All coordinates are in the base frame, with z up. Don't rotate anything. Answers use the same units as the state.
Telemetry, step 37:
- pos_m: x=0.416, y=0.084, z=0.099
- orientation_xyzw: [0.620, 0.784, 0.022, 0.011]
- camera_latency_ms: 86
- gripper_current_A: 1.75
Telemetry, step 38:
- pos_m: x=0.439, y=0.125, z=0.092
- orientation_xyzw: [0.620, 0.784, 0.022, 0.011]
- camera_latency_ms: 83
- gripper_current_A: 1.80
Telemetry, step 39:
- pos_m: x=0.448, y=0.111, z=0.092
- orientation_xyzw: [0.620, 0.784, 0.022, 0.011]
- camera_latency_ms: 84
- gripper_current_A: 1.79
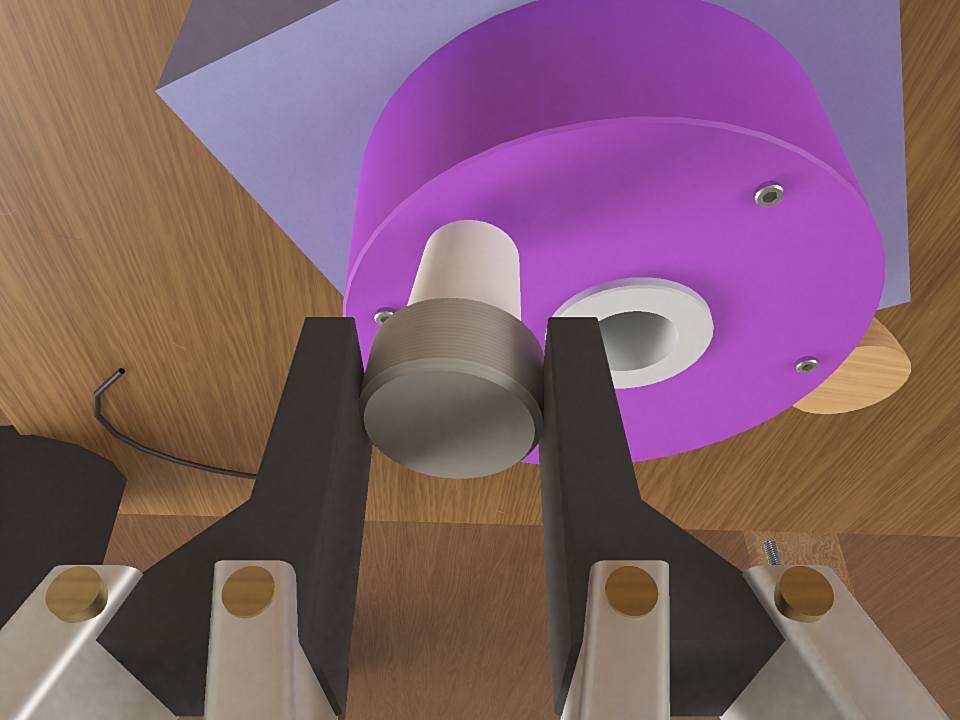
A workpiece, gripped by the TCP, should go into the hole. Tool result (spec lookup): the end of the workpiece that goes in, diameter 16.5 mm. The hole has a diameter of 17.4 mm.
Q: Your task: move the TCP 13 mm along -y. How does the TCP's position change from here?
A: x=0.000, y=-0.013, z=0.000
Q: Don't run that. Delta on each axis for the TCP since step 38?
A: x=0.009, y=-0.014, z=0.000
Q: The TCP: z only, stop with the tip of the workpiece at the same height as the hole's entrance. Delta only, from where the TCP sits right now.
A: x=0.000, y=0.000, z=-0.003
